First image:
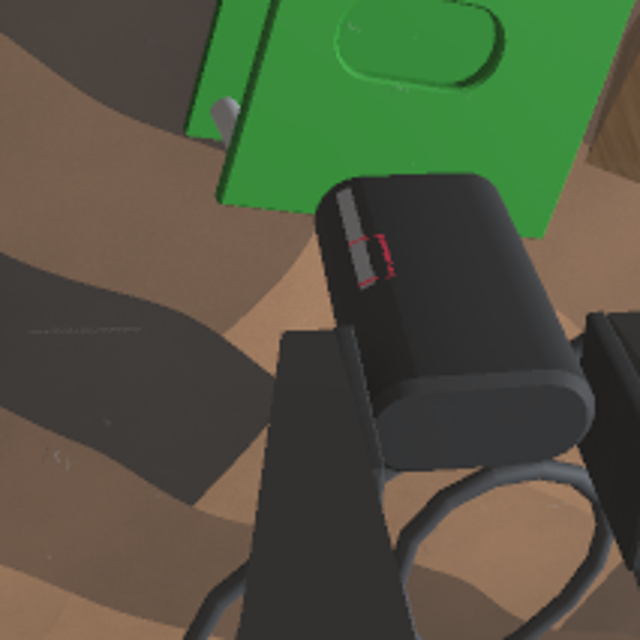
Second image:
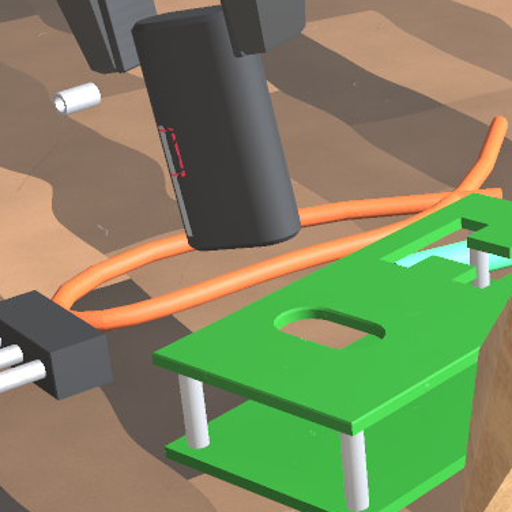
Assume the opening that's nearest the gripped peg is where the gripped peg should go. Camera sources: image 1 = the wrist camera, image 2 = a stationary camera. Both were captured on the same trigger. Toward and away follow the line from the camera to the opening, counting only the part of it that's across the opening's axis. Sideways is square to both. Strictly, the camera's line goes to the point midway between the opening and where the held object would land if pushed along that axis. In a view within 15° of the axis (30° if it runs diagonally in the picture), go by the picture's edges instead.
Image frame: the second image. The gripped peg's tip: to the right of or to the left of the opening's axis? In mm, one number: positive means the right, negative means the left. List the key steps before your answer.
Tip at [246, 240], opening at [329, 327]
Gap along the axis ≈ 25.2 mm
Pushed straight in, it lands at [257, 346]
Its miss has a component of 73.0 px to the left
Scale that way ≈ 4.47 px/mm
Offset = 73.0 / 4.47 = 16.3 mm
So: -16.3

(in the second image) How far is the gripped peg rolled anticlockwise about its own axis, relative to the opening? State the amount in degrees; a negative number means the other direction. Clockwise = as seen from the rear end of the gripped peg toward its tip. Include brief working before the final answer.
Across its tip, its midline runs from [199, 244] to [293, 236]
Matched to the opening, that would run from [209, 239] to [284, 242]
So it's rolled about 16° anticlockwise
So: 16

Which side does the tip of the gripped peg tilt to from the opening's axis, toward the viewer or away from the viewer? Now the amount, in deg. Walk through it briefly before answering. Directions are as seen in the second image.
If it were straight, the gripped peg would be seen about 68° from end-on
It's seen about 76° from end-on
Its rear end leans 76 - 68 = 8° away from the viewer, so its tip points toward the viewer
So: Toward, 8°

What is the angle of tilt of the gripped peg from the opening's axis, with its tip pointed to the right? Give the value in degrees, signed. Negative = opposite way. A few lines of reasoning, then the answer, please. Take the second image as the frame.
Tip at [246, 240]
30 mm back along its center line: [211, 104]
If it were straight, that would be at [231, 106]
The difference has a component of 20.5 px to the left
At about 4.83 px/mm, that's 20.5 / 4.83 = 4.2 mm
Its rear end leans asin(4.2 / 30) = 8° that way, so its tip points to the right
So: 8

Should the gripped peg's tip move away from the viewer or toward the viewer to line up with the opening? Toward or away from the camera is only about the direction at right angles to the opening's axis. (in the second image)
Away

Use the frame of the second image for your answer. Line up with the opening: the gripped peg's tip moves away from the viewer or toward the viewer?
Away

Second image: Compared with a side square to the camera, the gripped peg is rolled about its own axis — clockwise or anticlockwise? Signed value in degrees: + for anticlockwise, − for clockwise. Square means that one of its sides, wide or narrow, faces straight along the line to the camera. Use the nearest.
-34
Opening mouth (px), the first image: [422, 42]
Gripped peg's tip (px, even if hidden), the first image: [408, 212]
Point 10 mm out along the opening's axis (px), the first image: [447, 70]
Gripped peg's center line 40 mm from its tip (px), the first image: [465, 380]
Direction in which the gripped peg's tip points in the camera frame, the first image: [-0.03, -0.44, 0.90]
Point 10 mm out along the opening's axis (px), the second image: [325, 286]
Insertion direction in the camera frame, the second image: [0.05, 0.87, 0.50]
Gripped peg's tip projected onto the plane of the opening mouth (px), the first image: [351, 130]

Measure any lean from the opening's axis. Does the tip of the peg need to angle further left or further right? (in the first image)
Further left
